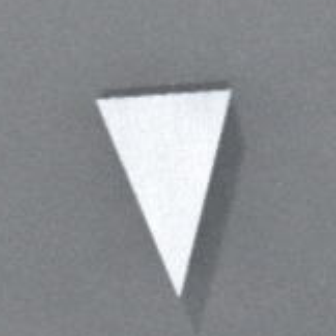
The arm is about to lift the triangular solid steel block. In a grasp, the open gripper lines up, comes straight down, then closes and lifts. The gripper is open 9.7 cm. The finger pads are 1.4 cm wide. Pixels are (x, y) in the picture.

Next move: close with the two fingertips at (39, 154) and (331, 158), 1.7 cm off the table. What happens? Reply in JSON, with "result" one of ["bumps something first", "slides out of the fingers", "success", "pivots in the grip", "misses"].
{"result": "success"}
